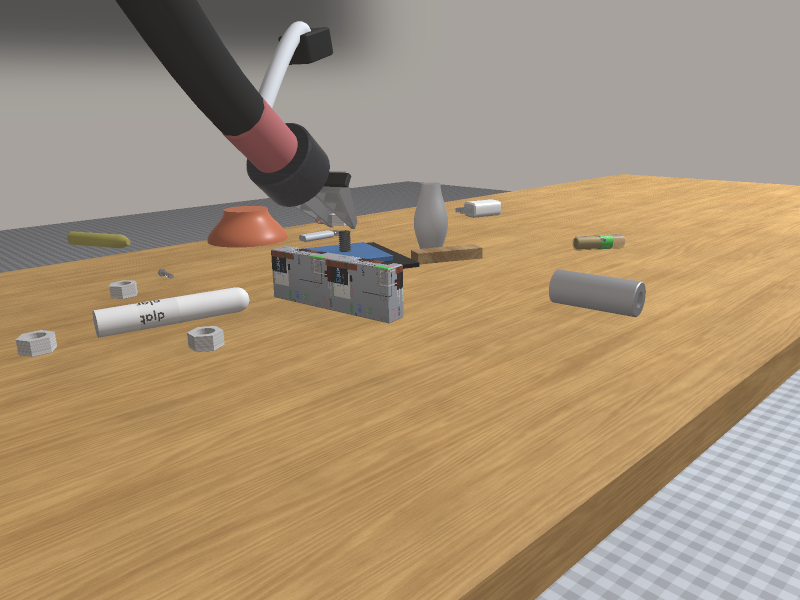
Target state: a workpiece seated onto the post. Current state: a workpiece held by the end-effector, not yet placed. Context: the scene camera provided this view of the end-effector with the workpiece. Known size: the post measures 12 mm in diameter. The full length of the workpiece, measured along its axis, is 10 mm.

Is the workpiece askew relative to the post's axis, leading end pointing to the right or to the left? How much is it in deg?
2.8° left

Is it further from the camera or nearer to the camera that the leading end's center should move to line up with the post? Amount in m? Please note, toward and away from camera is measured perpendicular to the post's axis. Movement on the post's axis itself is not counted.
Can't tell exactly from this view: probably between 0.003 m further and 0.026 m further. I'd look again from closer, or from another side.

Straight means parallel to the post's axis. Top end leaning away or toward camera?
away

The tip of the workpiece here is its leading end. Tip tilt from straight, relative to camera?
4.7° toward the camera.

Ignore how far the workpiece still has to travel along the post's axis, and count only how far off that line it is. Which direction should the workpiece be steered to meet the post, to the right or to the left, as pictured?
It should be steered to the right.
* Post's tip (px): [344, 231]
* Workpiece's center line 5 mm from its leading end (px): [339, 219]
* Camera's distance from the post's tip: 64.3 cm
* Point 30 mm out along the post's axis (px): [343, 200]
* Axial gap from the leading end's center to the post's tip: 0.008 m
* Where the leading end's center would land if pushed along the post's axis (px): [340, 233]
